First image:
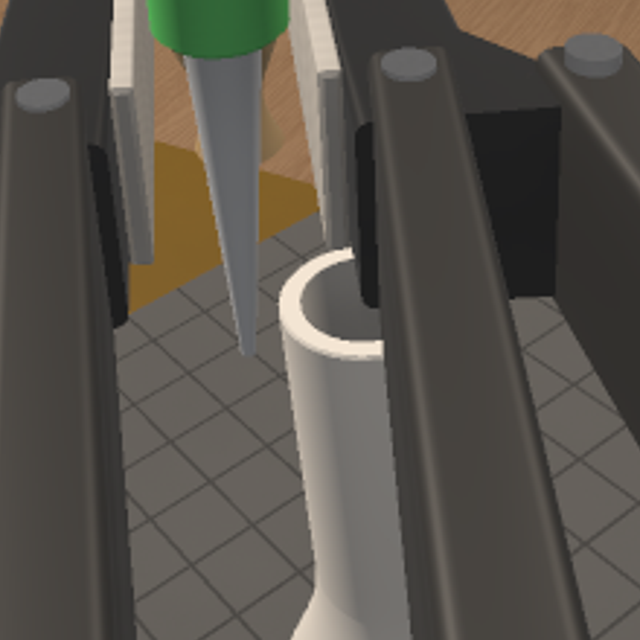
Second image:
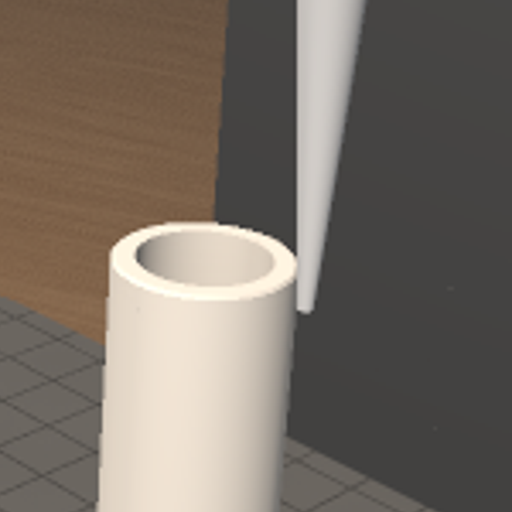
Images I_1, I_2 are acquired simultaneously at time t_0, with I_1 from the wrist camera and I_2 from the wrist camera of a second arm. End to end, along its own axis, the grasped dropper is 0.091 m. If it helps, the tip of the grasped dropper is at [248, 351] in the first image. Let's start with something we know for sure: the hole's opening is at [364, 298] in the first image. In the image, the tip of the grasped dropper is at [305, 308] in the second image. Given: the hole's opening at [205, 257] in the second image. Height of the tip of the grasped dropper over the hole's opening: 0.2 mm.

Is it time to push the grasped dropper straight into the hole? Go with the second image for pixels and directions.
No. Tilt the grasped dropper's back end 3 degrees toward the camera, pivoting on its bottom. Shift the grasped dropper 12.3 mm left and 13.1 mm away from the camera. Then push it straight in.
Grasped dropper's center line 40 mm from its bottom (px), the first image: [225, 88]
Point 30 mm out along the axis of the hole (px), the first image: [342, 107]
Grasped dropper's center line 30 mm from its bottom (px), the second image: [326, 56]
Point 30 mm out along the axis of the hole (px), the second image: [220, 22]
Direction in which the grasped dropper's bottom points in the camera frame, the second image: [-0.07, 0.97, 0.24]
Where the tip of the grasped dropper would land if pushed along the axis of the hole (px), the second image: [304, 310]
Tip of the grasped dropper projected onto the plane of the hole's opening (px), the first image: [248, 353]
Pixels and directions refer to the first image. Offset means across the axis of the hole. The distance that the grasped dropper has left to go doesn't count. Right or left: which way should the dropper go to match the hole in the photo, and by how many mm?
Right, 16.0 mm
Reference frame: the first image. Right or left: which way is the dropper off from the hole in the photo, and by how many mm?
Left, 16.0 mm
